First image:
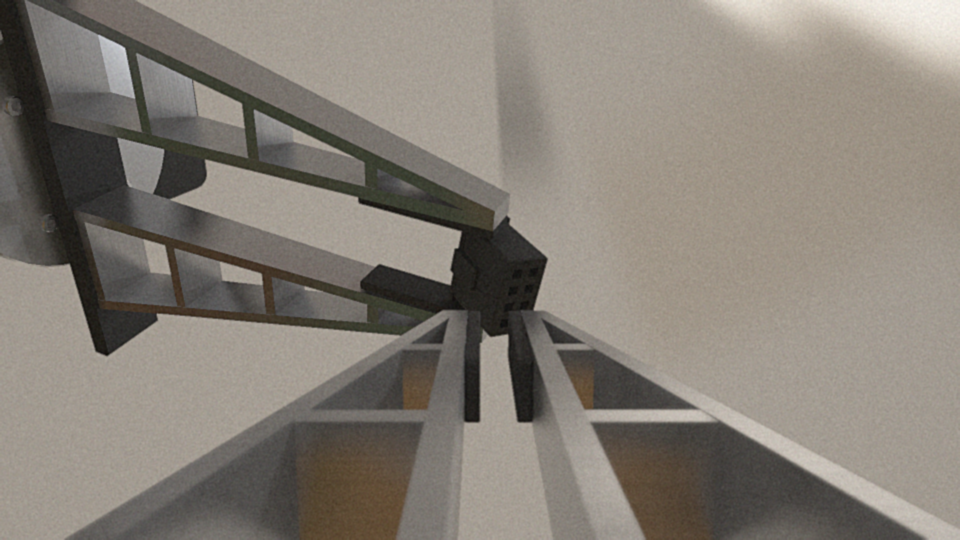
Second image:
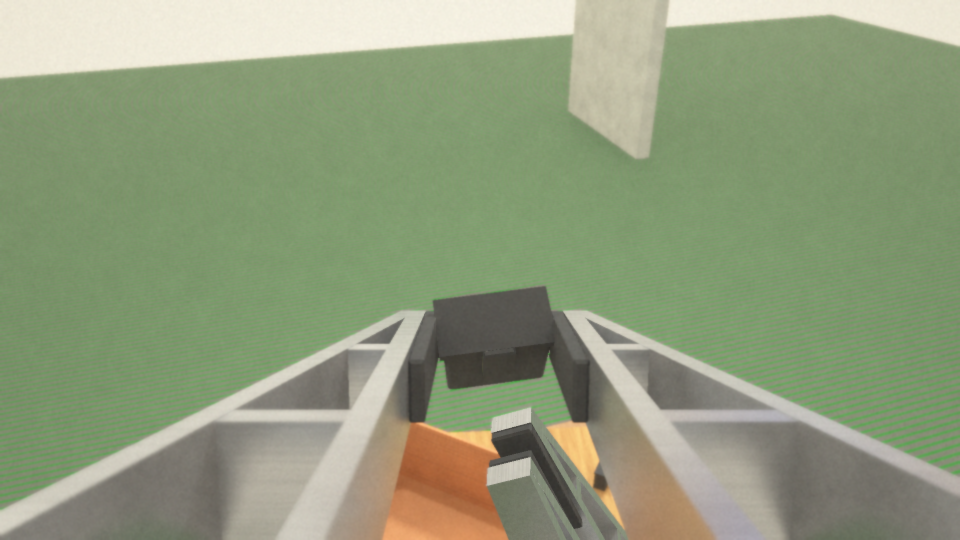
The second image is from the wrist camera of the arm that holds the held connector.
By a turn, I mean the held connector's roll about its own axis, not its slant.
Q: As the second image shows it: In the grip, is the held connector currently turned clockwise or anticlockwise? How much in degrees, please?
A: 8 deg anticlockwise
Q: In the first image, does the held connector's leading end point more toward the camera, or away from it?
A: toward
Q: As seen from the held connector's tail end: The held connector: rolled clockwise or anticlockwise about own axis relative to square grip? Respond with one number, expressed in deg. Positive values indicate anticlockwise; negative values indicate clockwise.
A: 8
